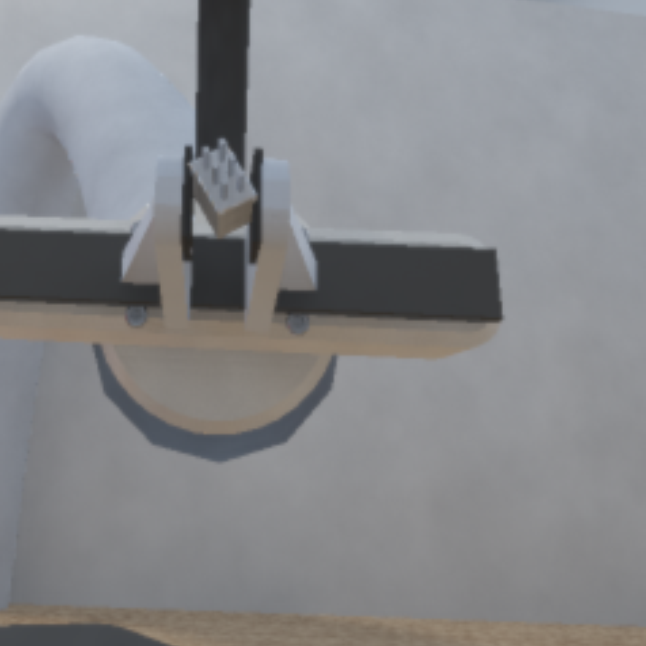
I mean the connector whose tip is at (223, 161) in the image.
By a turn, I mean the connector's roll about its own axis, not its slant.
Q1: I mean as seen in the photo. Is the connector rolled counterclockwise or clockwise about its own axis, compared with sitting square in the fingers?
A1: Counterclockwise
